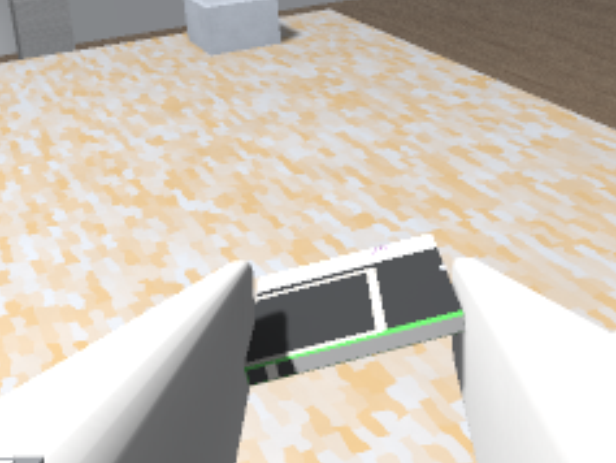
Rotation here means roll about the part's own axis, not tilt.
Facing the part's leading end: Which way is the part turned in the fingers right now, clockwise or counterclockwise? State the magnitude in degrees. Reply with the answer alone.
clockwise, 13°
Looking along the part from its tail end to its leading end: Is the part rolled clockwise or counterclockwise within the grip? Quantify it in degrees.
counterclockwise, 13°
